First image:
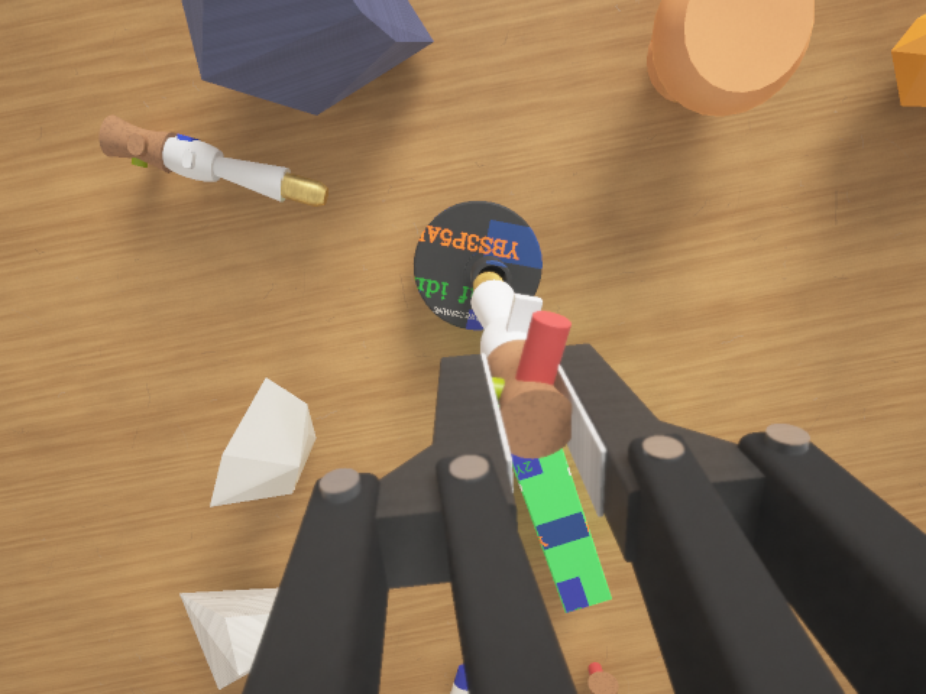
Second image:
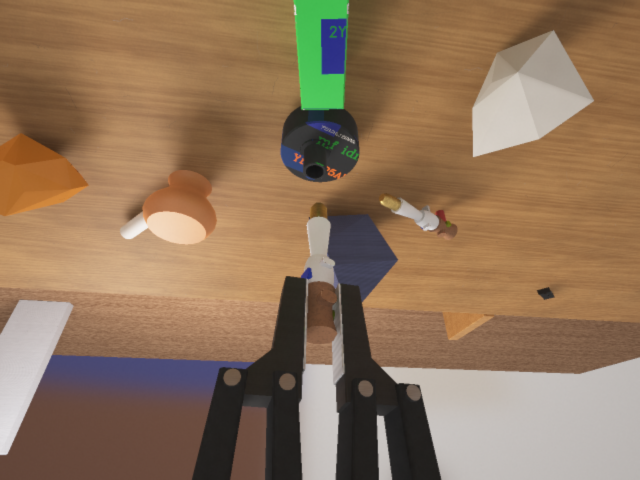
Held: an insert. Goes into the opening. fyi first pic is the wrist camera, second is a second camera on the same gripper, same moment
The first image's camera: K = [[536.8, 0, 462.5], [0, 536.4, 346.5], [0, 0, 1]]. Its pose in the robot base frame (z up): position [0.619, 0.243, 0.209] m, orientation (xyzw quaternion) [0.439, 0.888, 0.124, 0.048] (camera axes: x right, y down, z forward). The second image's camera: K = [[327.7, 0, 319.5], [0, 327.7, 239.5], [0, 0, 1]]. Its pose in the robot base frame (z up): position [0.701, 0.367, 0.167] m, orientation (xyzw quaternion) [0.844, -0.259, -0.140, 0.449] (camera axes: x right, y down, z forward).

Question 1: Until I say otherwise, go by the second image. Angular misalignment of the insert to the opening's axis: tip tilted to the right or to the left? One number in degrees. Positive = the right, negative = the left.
0
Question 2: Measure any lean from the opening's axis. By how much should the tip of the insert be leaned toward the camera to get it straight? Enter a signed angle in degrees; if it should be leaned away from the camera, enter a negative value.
10°
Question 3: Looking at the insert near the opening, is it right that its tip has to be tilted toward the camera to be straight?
Yes
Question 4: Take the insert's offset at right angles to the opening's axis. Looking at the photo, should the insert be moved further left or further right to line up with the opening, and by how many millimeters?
Further left, 2 mm
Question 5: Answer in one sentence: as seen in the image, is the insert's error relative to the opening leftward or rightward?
Its error is rightward.
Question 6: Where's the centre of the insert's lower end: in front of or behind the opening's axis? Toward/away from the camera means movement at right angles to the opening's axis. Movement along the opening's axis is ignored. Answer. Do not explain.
Behind
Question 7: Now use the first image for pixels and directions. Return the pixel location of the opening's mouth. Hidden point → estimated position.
(491,280)
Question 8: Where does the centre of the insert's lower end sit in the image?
(487,283)
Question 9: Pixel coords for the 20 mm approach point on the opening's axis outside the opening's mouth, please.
(497,291)
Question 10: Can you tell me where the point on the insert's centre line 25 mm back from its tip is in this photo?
(499,318)
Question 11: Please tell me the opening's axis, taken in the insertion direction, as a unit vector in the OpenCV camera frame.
[-0.02, -0.26, 0.96]
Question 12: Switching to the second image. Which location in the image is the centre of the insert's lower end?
(318,206)
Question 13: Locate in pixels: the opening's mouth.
(314,171)
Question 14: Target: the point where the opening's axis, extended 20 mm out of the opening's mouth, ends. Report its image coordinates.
(314,201)
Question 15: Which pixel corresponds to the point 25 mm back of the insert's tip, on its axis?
(318,243)
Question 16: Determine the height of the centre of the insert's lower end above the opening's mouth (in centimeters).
2.1
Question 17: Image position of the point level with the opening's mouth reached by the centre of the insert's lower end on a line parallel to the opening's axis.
(318,176)
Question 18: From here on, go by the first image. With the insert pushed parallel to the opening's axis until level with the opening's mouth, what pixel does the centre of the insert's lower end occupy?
(482,273)
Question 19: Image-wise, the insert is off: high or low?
High
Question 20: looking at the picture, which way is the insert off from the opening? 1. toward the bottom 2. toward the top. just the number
2
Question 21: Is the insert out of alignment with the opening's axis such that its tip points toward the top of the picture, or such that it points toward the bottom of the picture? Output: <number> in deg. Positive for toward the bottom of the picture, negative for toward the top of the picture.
-10
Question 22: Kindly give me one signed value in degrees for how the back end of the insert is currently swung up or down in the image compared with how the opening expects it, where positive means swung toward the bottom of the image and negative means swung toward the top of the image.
+10°
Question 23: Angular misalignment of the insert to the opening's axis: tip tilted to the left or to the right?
Left
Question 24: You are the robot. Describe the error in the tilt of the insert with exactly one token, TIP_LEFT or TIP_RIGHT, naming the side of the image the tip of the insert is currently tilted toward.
TIP_LEFT
